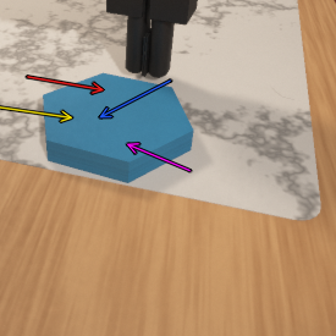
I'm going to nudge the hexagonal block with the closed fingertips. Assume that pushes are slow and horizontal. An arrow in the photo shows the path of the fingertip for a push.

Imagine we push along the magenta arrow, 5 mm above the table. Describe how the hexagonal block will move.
It slides, and turns clockwise by about 10° (seen from above).

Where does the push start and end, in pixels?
From [190, 170] to [128, 144]
